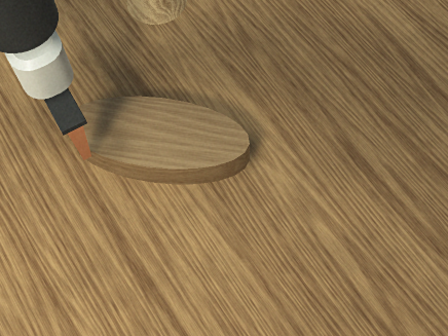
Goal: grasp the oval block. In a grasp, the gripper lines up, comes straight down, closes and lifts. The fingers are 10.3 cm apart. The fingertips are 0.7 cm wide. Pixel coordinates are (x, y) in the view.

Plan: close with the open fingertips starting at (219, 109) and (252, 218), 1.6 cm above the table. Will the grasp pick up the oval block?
No
